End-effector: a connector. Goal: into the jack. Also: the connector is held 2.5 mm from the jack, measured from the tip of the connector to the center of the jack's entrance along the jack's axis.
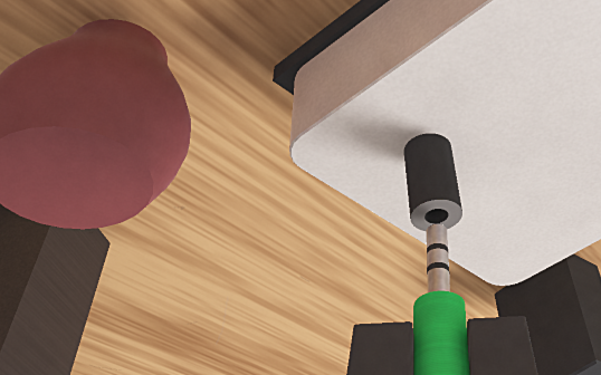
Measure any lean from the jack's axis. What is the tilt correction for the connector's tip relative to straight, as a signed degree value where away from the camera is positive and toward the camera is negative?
-2°
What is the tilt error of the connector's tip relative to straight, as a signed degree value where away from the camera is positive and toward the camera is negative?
+2°
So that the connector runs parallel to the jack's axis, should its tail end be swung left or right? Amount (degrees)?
Right, 5 deg
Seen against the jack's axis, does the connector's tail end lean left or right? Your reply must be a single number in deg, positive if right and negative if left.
-5
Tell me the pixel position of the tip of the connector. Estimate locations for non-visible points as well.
(436, 228)
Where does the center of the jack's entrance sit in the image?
(436, 215)
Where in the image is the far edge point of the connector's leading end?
(437, 232)
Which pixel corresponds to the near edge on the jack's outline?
(435, 208)
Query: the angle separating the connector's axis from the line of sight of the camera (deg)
53 deg
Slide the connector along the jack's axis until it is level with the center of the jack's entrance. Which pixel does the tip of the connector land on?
(435, 215)
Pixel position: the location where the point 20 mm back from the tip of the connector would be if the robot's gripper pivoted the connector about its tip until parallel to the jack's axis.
(451, 344)
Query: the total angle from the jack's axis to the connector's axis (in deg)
5 deg
